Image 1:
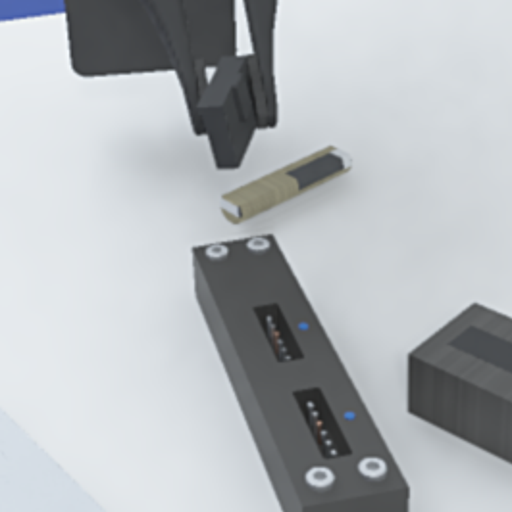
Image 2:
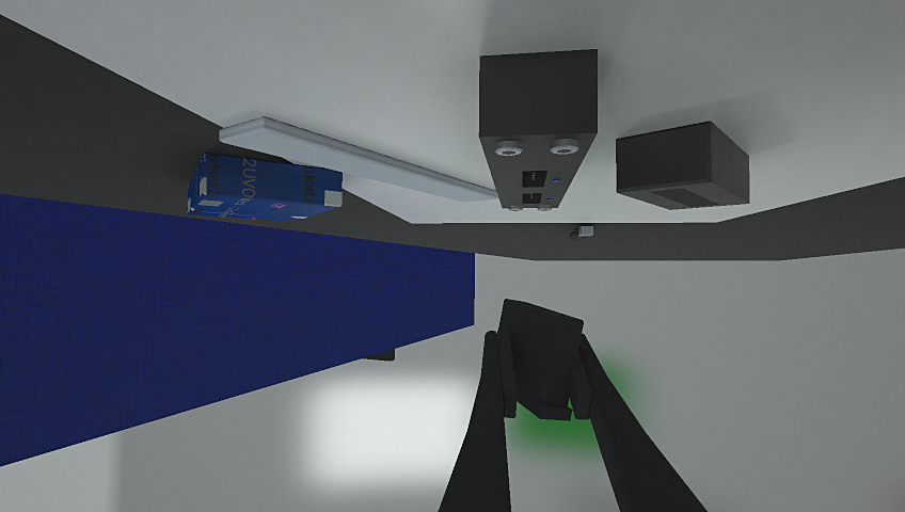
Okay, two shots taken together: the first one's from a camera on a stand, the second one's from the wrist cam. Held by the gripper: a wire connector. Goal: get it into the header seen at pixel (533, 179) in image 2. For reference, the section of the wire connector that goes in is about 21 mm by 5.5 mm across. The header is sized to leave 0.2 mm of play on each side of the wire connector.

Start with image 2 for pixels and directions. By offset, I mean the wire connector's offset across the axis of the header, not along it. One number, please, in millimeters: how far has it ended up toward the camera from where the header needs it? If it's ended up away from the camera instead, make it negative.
+31.0 mm
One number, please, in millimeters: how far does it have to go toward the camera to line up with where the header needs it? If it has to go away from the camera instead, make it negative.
-31.0 mm
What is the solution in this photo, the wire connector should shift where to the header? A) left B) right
A
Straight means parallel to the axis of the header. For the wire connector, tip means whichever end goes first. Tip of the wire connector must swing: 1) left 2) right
1
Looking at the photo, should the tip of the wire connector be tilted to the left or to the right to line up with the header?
To the left.
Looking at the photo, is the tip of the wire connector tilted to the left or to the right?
To the right.
